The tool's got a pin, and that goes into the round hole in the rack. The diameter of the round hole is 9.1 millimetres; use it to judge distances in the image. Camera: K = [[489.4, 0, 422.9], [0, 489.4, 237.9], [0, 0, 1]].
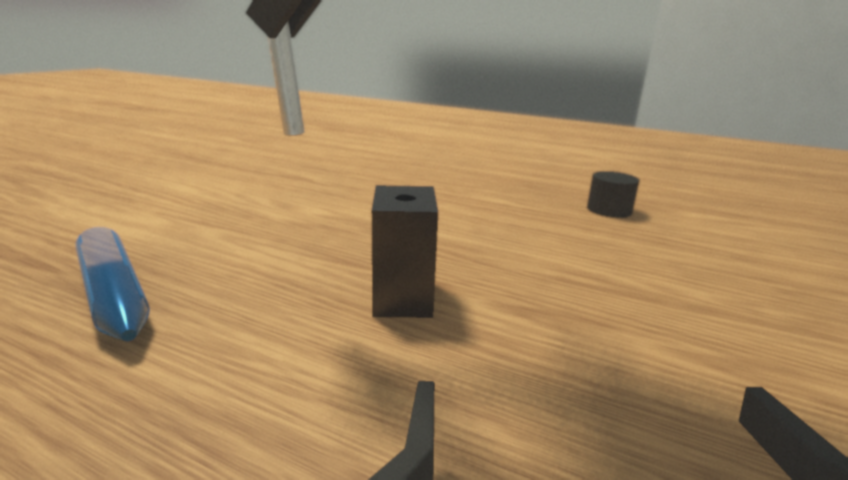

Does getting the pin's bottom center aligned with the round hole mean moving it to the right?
Yes
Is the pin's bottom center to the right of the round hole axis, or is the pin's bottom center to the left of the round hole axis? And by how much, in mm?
44.0 mm left
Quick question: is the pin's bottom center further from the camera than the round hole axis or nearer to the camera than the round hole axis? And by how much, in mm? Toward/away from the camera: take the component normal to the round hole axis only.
5.1 mm nearer
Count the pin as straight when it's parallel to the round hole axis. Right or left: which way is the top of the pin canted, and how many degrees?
Left, 5 degrees
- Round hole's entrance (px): (405, 197)
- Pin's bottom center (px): (294, 134)
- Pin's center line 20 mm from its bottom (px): (285, 80)
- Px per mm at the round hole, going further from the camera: 0.8
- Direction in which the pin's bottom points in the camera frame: [0.06, 0.92, 0.38]
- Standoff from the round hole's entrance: 28.0 mm
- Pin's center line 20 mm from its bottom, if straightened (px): (290, 80)
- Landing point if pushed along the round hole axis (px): (299, 203)
